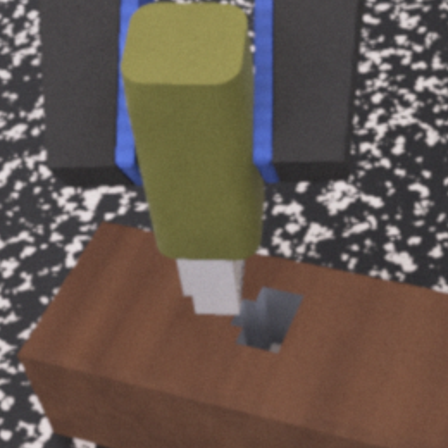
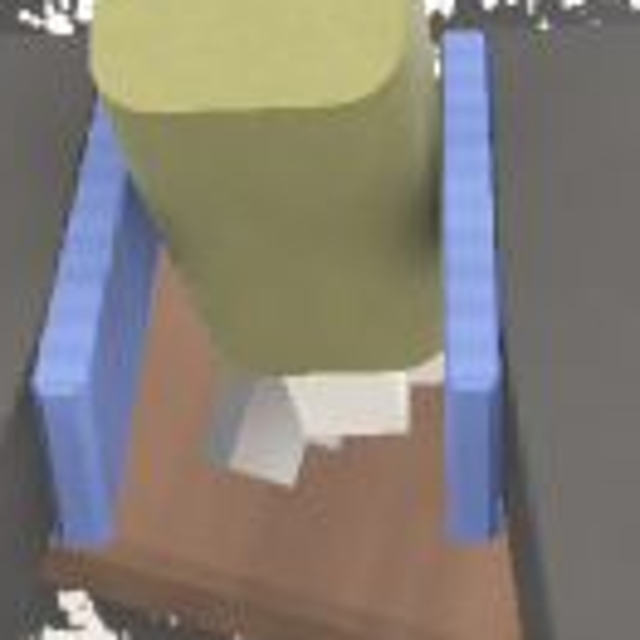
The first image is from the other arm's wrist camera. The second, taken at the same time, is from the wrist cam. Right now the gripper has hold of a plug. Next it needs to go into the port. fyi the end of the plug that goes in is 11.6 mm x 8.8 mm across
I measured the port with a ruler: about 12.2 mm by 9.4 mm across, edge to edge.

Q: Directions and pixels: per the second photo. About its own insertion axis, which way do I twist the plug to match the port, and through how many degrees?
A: Clockwise, through 16 degrees.

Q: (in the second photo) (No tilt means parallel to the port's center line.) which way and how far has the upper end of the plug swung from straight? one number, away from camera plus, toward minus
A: +6°

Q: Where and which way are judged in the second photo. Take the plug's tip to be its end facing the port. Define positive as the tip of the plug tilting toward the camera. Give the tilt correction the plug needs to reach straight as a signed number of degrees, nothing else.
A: -6

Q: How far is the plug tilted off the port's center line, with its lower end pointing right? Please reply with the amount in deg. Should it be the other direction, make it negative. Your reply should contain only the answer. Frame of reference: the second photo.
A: 2

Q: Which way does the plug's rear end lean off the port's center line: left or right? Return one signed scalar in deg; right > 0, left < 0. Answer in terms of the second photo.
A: -2

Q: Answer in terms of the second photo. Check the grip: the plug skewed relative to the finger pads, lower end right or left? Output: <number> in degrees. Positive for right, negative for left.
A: 3
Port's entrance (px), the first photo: [270, 319]
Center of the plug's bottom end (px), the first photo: [221, 283]
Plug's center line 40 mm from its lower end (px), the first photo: [192, 94]
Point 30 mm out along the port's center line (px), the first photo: [246, 182]
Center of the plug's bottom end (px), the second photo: [358, 350]
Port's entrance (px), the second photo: [270, 388]
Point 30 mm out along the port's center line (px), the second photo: [227, 252]
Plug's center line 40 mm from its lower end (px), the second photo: [275, 61]
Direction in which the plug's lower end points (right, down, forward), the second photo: [0.07, 0.52, 0.85]
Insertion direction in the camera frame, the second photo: [0.01, 0.44, 0.90]
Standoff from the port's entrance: 8.9 mm
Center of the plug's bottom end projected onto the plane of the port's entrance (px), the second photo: [363, 384]
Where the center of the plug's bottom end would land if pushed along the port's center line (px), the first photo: [229, 320]
